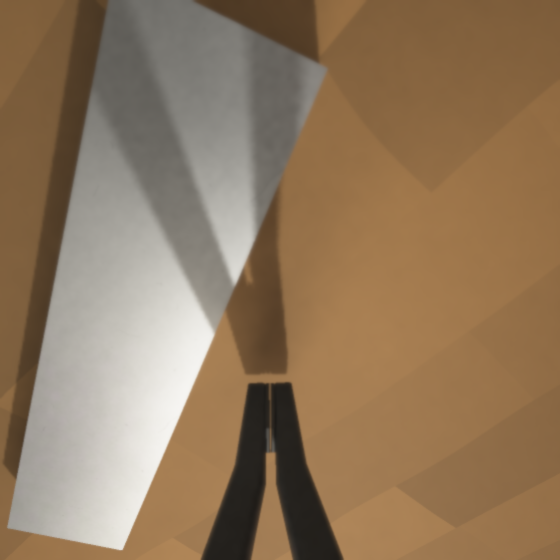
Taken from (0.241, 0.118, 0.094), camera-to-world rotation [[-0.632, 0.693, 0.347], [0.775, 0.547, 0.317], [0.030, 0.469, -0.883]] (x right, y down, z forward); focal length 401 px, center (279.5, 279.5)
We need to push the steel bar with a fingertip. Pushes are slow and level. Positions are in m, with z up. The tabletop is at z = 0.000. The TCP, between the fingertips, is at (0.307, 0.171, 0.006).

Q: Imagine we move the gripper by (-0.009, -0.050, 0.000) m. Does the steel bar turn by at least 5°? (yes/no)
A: yes

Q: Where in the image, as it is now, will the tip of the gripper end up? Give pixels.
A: (135, 281)
